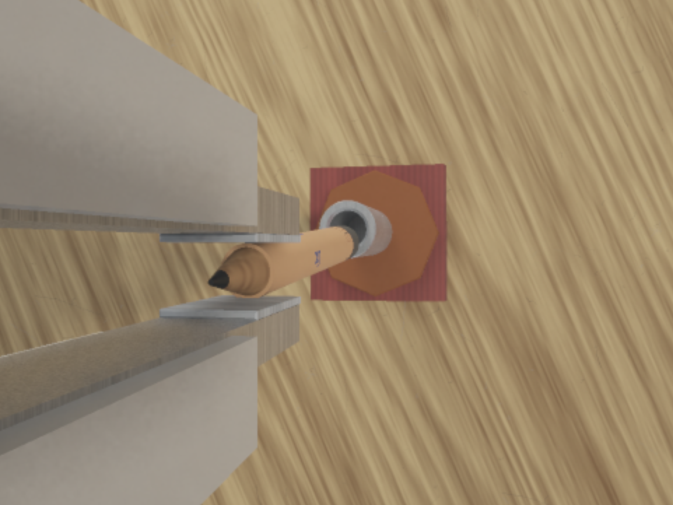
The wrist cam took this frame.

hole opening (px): (347, 229)
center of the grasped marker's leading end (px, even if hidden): (342, 242)
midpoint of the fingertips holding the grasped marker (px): (261, 269)
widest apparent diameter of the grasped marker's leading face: 30 px
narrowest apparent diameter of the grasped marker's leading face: 28 px
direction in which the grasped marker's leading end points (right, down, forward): [0.23, -0.07, 0.97]

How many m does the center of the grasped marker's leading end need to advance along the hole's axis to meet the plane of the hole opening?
Hard to tell when looking along the axis: roughly 0.000 to 0.020 m. A side view would settle it.
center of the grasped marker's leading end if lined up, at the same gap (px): (342, 228)
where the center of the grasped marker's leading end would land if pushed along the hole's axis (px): (347, 242)

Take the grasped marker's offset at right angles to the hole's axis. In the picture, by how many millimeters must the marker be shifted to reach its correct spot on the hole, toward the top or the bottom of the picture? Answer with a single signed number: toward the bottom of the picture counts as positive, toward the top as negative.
-6 mm

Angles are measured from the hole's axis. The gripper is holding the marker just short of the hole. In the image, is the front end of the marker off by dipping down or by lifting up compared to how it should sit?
up

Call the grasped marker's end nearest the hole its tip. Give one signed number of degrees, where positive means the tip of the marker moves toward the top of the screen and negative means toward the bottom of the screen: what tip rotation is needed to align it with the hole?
-4

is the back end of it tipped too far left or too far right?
left

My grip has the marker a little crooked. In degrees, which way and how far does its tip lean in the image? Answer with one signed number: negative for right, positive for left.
-3°
